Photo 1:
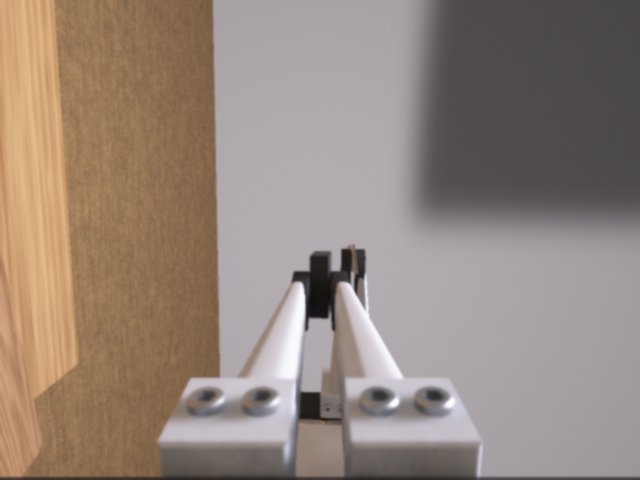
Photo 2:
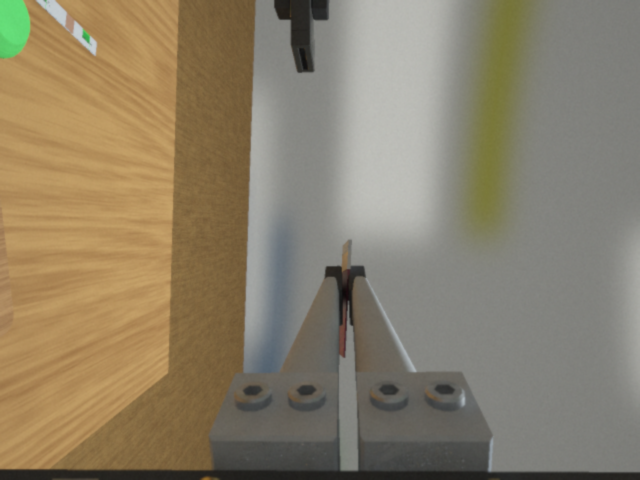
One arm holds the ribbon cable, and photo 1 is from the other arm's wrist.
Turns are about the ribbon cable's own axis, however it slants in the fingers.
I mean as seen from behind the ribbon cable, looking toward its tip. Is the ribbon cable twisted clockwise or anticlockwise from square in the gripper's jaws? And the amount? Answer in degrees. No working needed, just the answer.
clockwise, 7°
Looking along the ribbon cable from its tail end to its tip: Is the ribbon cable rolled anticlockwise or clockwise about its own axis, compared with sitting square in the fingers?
clockwise
